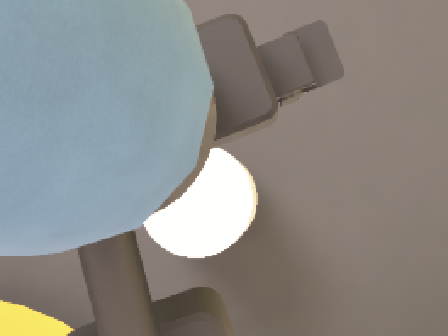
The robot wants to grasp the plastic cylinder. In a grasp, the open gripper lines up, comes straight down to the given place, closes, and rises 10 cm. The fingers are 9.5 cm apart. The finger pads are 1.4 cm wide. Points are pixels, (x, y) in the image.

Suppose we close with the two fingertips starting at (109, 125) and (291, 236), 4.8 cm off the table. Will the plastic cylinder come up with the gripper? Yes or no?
Yes
